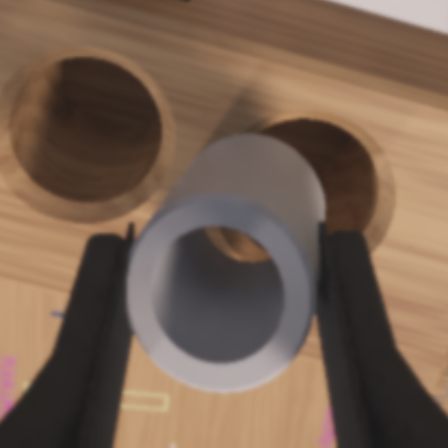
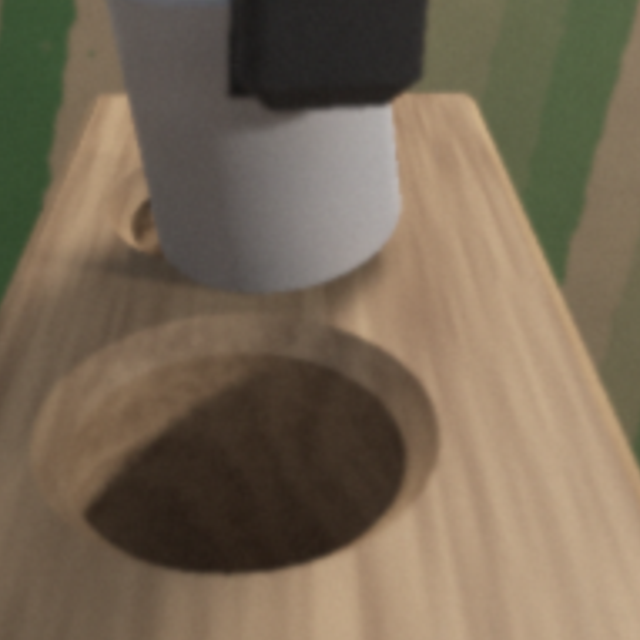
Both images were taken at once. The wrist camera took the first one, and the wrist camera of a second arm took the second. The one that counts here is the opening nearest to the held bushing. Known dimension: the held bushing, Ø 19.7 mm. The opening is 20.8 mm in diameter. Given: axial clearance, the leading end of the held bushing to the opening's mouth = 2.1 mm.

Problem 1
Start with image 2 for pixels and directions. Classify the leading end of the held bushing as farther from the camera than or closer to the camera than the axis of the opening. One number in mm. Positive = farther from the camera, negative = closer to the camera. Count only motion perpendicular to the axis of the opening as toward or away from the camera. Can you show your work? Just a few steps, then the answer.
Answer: Image 2: leading end at (278, 211), opening at (250, 198)
Image 1: leading end at (250, 209), opening at (304, 197)
Let g be the gap along the axis, d the offset away from image 2's camera, and s the offset to the right in image 2
s ≈ 2.4 mm
In image 2 it looks -1.1 mm out along the axis: 0.9 g + 0.44 d - 0.01 s = -1.1
In image 1 it looks -7.2 mm across the axis (right is positive): 0.93 d - 0.37 s = -7.2
Solving: g = 2.1 mm, d = -6.8 mm
Answer: -6.8
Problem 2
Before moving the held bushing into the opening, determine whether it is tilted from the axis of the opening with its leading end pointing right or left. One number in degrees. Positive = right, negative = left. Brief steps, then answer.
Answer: Leading end at (278, 211)
10 mm back along its center line: (261, 105)
If it were straight, that would be at (277, 95)
The difference has a component of 16.3 px left
At about 12.93 px/mm, that's 16.3 / 12.93 = 1.3 mm
Its back end leans asin(1.3 / 10) = 7° that way, so its leading end points right
Answer: 7
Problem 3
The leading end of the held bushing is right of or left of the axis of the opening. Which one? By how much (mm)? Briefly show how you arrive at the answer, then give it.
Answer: Leading end at (278, 211), opening at (250, 198)
Gap along the axis ≈ 2.1 mm
Pushed straight in, it lands at (278, 235)
Its miss has a component of 28.1 px right
Scale that way ≈ 11.91 px/mm
Offset = 28.1 / 11.91 = 2.4 mm
Answer: right, 2.4 mm
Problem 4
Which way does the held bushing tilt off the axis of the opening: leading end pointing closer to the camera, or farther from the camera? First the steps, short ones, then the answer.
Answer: If it were straight, the held bushing would be seen about 63° from end-on
It's seen about 54° from end-on
Its back end leans 63 - 54 = 9° closer to the camera, so its leading end points farther from the camera
Answer: farther
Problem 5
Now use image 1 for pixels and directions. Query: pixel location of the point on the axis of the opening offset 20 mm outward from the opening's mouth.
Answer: (314, 290)
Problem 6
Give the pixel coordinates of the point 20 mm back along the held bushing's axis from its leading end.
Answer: (224, 276)
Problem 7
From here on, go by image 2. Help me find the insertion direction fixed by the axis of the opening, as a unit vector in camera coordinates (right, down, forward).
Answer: [0.00, 0.95, 0.30]
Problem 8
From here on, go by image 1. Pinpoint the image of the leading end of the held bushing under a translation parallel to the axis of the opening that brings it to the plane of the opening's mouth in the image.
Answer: (250, 201)
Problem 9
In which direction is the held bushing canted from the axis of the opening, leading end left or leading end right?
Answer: right
